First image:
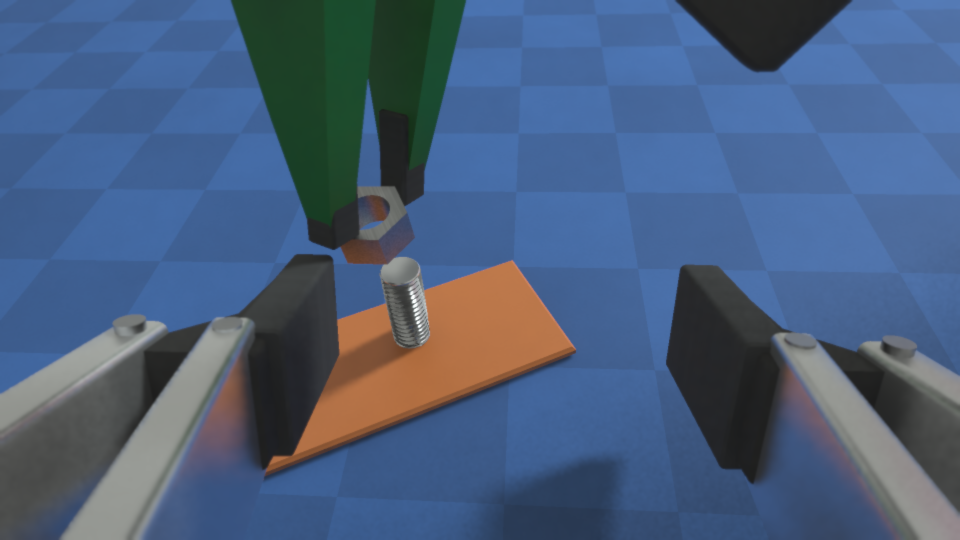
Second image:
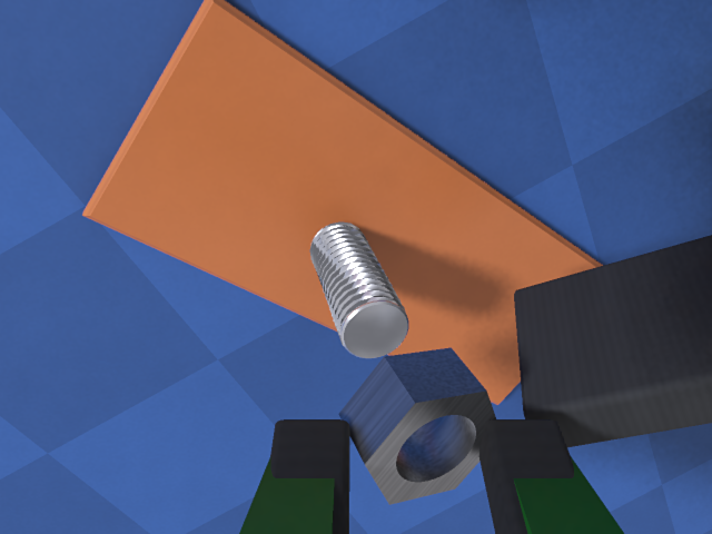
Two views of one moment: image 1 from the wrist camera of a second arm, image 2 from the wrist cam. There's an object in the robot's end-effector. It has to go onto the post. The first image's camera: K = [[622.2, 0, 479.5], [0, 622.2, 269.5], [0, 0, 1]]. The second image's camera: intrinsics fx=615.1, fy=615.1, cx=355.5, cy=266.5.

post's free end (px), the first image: [399, 269]
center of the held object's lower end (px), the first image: [376, 237]
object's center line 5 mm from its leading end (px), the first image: [370, 222]
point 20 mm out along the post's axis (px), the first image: [387, 203]
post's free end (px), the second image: [376, 331]
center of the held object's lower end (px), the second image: [405, 400]
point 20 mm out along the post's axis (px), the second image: [424, 440]
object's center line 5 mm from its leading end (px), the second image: [423, 428]
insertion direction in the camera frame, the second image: [-0.24, -0.50, 0.83]
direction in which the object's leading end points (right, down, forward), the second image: [-0.37, -0.50, 0.78]
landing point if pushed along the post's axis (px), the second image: [384, 354]
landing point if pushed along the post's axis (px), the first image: [382, 267]

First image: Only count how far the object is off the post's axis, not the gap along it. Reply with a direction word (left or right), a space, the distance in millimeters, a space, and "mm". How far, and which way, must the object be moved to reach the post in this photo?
right 3.9 mm

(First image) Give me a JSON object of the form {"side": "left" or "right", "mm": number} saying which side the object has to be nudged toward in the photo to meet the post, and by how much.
{"side": "right", "mm": 3.9}

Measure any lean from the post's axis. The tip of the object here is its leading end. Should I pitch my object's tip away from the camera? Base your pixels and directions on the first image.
No.

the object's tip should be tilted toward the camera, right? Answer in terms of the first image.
yes

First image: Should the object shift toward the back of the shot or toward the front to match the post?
Toward the front

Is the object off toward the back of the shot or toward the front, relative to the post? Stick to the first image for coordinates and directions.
Toward the back

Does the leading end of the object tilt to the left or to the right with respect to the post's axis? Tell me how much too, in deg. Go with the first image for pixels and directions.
right, 6°

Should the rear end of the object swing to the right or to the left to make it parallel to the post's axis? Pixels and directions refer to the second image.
left

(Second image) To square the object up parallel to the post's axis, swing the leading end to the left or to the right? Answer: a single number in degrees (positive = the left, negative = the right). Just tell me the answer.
-7

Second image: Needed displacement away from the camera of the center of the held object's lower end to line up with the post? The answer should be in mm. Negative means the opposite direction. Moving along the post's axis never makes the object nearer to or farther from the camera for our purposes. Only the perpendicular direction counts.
-4.3
